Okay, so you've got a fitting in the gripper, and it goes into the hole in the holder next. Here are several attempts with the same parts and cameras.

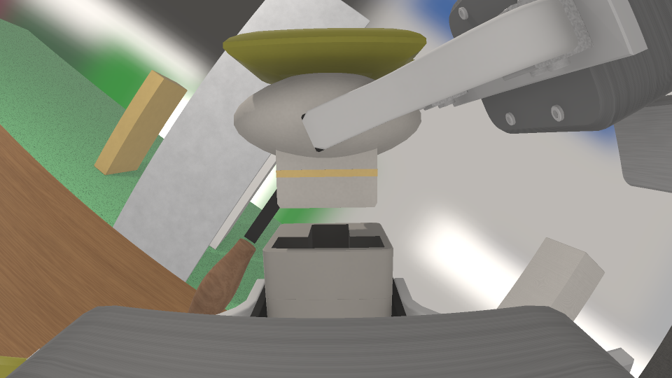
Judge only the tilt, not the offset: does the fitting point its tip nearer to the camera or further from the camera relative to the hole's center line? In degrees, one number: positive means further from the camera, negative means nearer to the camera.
0

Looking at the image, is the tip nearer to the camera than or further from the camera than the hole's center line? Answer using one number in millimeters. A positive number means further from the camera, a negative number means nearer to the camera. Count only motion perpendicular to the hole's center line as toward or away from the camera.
0.0
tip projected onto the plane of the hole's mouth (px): [329, 234]

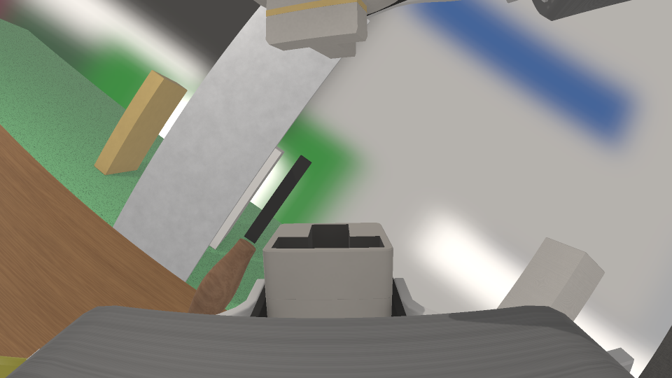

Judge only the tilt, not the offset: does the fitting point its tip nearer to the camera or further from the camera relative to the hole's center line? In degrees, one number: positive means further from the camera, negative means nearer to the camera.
0

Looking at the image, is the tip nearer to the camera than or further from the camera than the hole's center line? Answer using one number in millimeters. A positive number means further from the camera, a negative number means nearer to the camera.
-2.0
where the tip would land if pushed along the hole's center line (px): [330, 236]

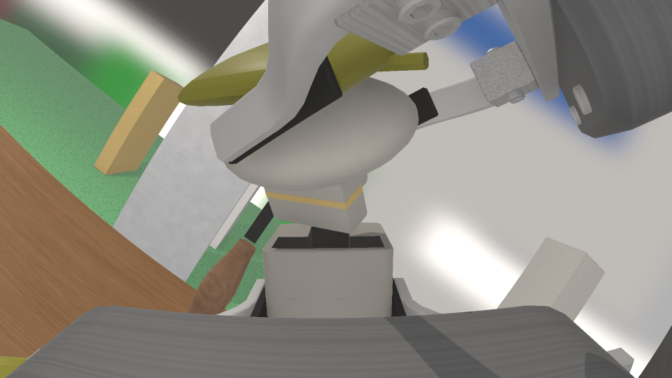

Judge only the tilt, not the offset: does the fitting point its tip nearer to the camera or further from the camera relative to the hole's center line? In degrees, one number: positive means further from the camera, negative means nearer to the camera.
23

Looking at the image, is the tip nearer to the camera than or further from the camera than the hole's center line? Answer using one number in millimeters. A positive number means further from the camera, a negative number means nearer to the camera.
0.0
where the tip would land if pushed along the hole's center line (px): [336, 234]

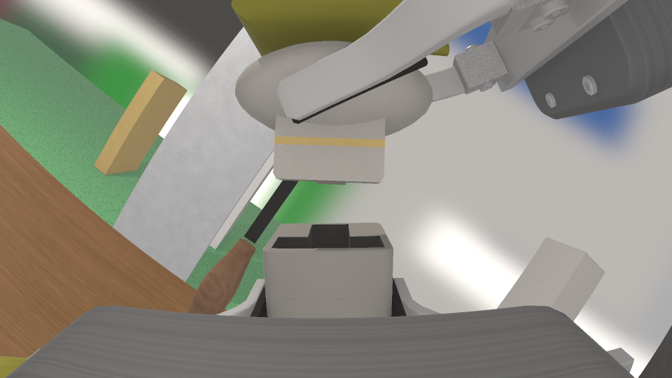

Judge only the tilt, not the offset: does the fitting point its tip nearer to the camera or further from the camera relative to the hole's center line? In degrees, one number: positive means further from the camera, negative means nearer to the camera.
-8

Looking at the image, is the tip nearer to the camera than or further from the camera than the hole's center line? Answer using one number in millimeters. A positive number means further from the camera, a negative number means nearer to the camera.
-9.8
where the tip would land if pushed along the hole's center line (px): [331, 242]

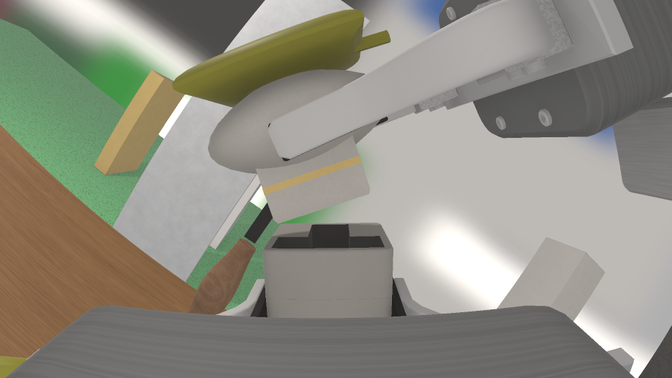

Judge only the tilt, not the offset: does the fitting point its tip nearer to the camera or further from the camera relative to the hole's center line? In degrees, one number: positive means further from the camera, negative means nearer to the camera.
-1

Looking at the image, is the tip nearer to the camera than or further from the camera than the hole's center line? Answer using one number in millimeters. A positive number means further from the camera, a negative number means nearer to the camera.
-2.2
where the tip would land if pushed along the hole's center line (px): [326, 236]

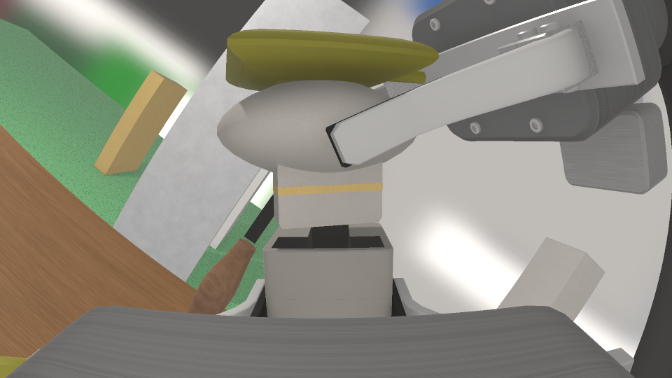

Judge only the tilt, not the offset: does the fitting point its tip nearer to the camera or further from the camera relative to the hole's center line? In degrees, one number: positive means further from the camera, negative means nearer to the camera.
0

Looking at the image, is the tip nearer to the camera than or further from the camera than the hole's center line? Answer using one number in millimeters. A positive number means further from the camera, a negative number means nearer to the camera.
-7.9
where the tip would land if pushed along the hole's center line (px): [319, 241]

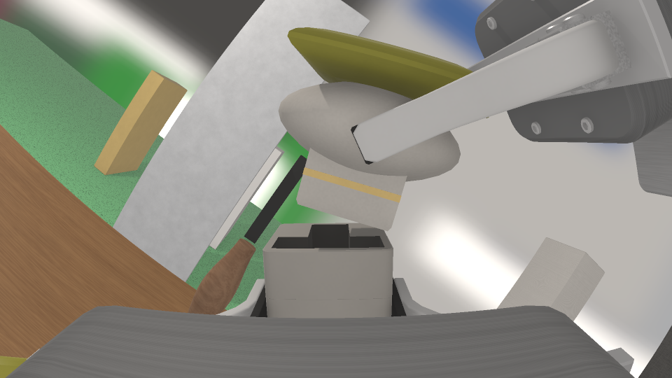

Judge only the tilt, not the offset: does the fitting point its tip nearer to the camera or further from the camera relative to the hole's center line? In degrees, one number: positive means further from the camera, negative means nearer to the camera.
1

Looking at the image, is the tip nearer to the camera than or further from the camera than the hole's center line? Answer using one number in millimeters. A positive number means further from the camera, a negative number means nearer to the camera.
0.1
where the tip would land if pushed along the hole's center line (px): [347, 234]

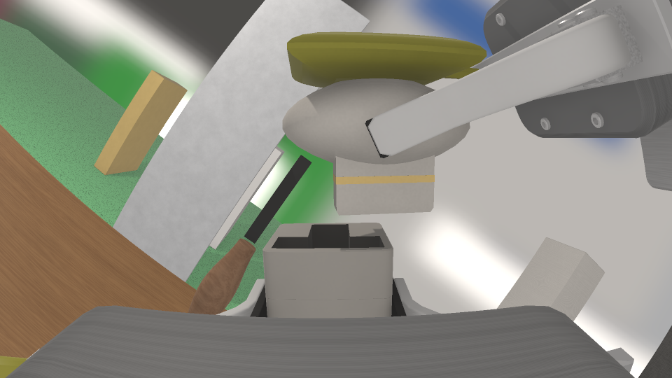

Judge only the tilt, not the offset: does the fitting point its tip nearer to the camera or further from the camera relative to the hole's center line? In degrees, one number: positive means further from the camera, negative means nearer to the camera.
1
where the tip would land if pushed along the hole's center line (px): [376, 234]
